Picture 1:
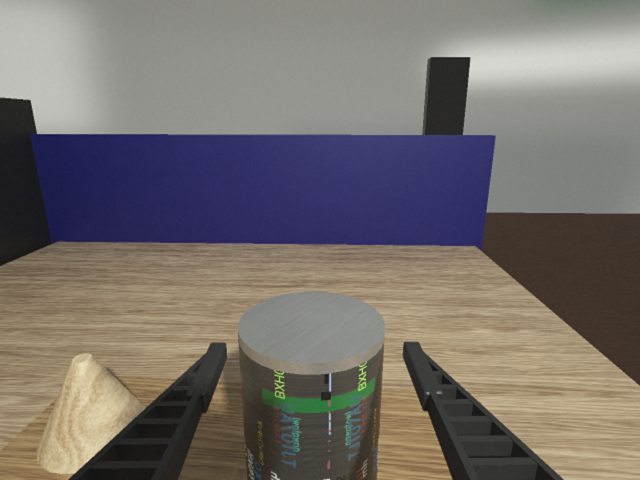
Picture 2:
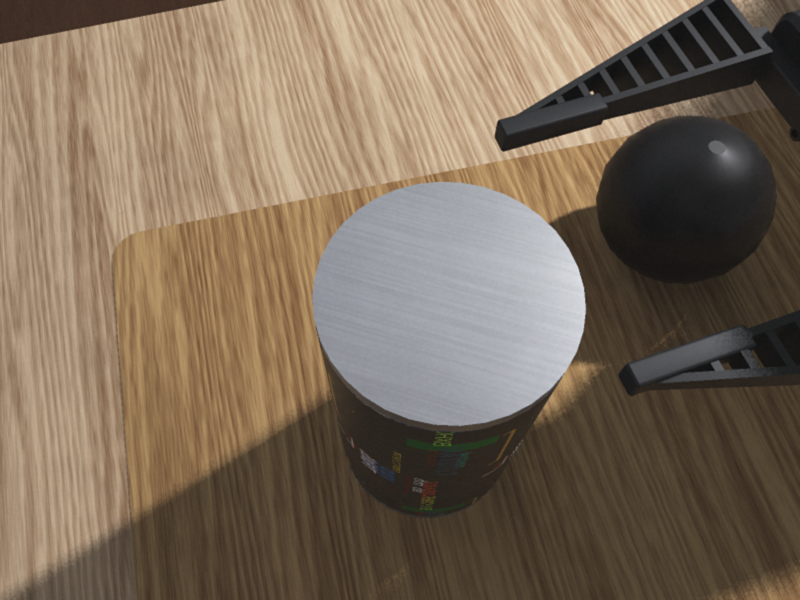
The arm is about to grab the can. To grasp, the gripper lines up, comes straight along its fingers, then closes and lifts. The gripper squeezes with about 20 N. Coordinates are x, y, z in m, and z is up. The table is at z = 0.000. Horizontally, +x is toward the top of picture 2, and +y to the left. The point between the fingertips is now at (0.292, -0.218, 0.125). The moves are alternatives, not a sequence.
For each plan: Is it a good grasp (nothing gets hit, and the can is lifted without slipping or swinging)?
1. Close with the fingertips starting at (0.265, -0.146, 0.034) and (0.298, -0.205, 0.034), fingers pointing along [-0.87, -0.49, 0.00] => No
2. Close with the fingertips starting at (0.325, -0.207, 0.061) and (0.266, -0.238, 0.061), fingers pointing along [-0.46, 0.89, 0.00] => No
